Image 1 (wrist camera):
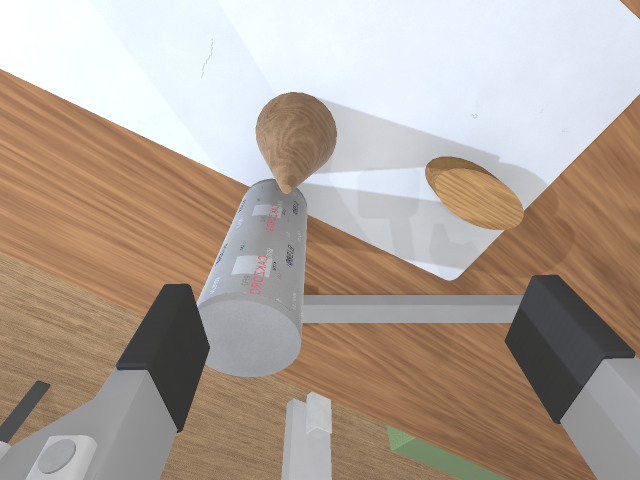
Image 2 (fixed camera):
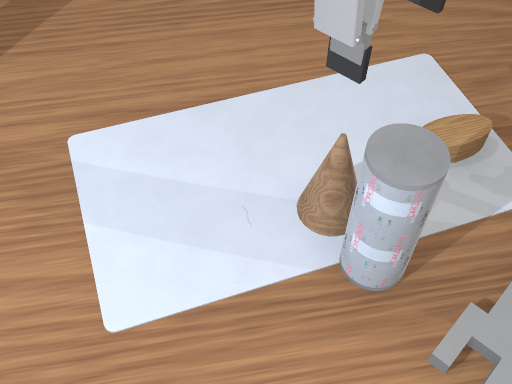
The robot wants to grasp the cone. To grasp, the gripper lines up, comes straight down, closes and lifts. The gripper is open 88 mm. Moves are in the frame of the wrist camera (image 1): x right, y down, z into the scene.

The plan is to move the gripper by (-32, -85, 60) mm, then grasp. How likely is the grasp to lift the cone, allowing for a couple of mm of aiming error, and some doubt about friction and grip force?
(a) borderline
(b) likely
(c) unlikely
c

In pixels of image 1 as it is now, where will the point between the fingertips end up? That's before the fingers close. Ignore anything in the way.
(275, 103)

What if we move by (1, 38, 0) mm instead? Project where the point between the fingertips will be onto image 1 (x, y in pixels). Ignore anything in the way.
(361, 449)

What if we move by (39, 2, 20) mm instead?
(465, 305)

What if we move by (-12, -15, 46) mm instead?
(317, 254)

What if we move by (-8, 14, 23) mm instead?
(327, 339)
